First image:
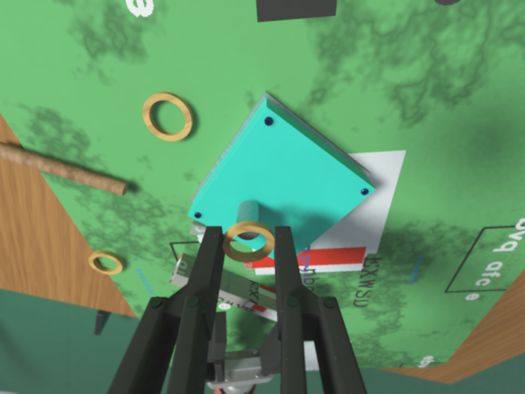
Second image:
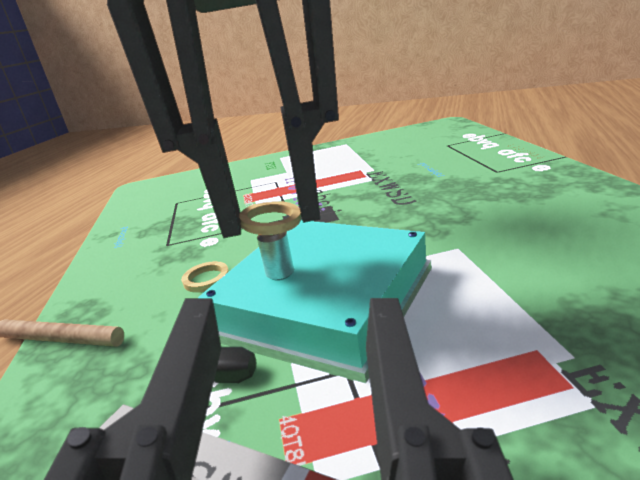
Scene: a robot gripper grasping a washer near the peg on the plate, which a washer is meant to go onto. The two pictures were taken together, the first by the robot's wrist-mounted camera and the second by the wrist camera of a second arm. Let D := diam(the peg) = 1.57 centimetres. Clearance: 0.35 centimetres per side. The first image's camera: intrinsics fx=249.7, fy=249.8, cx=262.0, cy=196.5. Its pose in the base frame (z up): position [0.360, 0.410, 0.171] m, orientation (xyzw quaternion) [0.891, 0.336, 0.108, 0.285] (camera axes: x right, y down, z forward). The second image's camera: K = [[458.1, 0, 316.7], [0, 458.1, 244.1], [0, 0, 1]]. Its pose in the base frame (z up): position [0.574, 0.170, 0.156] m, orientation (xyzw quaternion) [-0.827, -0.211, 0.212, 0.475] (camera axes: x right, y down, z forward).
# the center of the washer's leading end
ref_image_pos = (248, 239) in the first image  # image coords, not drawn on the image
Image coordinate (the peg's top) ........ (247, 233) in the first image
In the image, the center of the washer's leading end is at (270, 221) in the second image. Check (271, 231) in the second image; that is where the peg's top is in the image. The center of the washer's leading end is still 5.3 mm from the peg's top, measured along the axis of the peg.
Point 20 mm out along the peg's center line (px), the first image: (245, 259)
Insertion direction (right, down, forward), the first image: [0.00, -0.58, 0.81]
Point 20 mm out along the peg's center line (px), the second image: (262, 195)
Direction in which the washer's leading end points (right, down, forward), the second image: [0.04, 0.88, 0.47]
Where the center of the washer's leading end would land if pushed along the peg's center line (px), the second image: (272, 231)
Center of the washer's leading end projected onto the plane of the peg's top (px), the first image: (248, 233)
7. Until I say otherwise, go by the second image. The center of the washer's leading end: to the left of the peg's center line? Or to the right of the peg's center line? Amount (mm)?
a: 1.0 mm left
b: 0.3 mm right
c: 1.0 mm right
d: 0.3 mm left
c
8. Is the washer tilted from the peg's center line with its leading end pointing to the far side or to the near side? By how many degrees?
1 degree to the far side
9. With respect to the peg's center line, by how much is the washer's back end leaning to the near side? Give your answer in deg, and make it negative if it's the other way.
1
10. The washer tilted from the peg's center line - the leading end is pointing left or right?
Left
